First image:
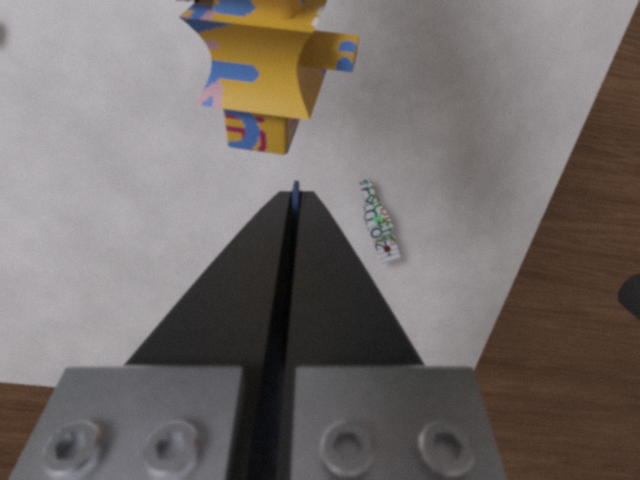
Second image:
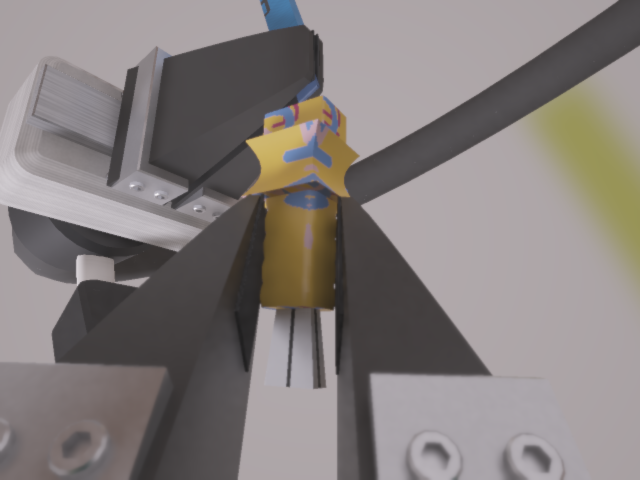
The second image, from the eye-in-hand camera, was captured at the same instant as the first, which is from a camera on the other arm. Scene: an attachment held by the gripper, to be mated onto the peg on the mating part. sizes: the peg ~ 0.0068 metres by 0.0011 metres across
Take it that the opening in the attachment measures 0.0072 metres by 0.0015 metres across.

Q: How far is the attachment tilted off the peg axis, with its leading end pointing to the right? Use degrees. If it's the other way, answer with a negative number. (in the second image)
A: +18
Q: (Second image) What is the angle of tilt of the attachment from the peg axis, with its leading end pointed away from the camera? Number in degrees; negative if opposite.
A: -14
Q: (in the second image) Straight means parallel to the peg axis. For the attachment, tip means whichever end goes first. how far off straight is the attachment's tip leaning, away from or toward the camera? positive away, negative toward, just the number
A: -14°
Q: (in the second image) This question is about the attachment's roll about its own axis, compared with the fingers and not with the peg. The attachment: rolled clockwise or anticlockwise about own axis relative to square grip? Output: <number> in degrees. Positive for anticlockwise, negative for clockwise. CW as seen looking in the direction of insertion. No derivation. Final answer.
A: +32
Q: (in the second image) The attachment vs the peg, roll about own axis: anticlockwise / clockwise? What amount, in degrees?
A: clockwise, 9°
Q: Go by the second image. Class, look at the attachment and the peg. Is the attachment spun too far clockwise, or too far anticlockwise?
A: clockwise
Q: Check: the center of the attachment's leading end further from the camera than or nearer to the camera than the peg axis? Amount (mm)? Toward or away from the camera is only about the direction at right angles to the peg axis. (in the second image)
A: nearer, 4 mm
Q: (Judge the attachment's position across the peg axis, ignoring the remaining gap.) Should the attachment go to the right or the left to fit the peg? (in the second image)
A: It should go to the right.
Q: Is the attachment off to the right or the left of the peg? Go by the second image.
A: It's off to the left.
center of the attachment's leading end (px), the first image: (268, 127)
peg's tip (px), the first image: (295, 184)
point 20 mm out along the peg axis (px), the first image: (293, 79)
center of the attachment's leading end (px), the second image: (305, 115)
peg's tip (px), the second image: (309, 95)
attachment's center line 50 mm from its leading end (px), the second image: (297, 329)
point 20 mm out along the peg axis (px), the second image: (328, 150)
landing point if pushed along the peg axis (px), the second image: (296, 85)
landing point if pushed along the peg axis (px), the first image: (270, 184)
